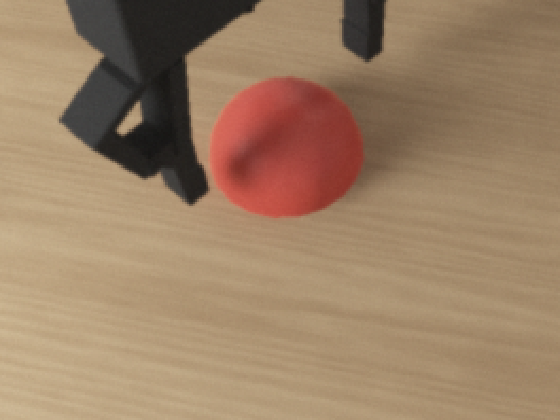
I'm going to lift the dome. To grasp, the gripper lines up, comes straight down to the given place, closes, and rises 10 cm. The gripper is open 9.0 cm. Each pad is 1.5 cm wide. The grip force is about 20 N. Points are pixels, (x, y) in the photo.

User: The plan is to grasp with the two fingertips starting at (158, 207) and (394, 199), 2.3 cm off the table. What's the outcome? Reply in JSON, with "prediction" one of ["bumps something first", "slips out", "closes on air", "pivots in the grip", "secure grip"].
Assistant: {"prediction": "closes on air"}
